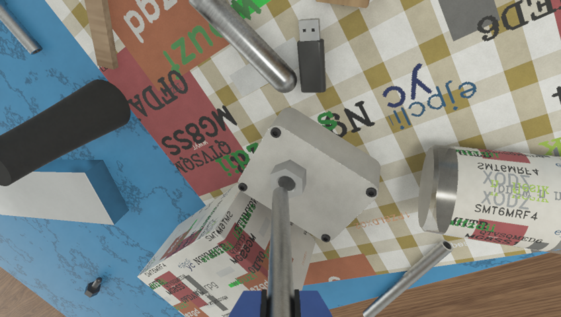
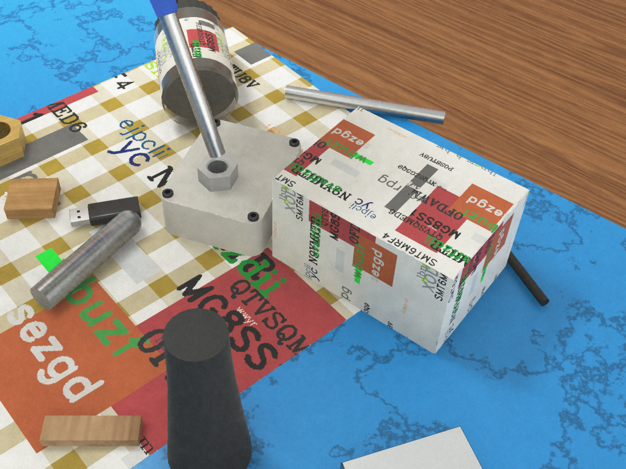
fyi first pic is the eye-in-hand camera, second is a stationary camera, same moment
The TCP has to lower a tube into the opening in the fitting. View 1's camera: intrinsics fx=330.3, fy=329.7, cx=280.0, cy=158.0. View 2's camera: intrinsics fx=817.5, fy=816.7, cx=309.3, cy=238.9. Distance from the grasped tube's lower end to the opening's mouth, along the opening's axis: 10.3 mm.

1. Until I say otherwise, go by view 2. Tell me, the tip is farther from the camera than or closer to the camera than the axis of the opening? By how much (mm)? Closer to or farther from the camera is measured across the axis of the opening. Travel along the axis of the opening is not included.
closer, 0.8 mm

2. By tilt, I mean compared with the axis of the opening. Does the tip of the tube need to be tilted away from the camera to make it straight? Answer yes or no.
yes

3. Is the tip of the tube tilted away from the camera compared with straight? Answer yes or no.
no

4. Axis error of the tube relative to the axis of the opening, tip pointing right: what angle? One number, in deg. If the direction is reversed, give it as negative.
14

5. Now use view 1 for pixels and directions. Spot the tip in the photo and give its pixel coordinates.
[280, 194]

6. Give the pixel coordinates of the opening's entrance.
[286, 184]

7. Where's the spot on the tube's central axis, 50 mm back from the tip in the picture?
[280, 237]

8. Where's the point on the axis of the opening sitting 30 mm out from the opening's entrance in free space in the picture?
[271, 214]

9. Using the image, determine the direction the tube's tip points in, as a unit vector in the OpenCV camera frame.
[0.00, -0.33, 0.95]

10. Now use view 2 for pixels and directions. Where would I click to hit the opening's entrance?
[217, 165]

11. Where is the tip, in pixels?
[217, 153]

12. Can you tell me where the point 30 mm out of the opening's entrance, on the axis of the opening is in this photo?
[214, 127]

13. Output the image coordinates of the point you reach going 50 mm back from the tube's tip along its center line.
[190, 78]

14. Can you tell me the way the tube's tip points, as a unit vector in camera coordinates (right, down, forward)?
[0.25, 0.81, 0.52]

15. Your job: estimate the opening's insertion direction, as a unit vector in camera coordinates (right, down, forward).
[-0.03, 0.68, 0.73]

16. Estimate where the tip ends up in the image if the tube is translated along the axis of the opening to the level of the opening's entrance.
[218, 166]

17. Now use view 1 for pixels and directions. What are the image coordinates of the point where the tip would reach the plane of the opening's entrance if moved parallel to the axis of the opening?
[285, 184]

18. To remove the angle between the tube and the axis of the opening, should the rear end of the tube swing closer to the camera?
no

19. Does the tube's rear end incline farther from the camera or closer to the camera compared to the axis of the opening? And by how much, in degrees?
closer, 19 degrees
